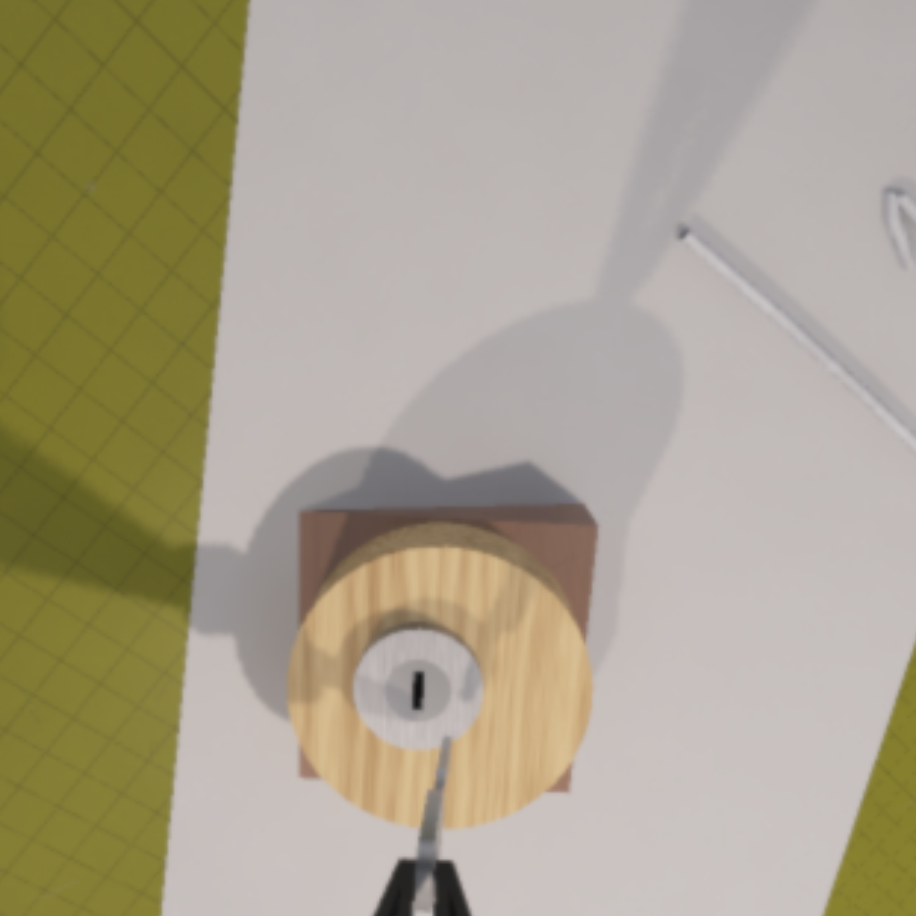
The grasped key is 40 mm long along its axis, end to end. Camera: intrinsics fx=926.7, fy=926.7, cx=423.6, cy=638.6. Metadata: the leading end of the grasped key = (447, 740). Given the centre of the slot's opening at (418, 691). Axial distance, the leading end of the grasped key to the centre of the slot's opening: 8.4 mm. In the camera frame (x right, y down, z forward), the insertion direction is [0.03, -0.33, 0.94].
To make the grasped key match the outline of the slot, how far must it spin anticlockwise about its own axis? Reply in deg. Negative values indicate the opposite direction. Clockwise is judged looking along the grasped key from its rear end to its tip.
0
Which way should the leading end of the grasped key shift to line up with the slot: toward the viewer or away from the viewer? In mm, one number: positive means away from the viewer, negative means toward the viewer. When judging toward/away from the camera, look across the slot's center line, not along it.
-7
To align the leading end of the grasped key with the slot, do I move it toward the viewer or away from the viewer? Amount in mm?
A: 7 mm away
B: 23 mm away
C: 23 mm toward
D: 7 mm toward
D
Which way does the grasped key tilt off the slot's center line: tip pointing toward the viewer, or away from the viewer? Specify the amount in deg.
Toward, 17 degrees
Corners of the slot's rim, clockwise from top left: (413, 671), (424, 671), (422, 710), (411, 709)
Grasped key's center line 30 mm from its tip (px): (429, 849)
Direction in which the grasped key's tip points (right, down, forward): [0.13, -0.59, 0.80]
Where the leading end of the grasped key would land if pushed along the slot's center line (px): (447, 723)
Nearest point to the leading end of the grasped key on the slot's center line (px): (416, 706)
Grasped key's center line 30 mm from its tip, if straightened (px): (446, 811)
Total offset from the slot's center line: 10 mm
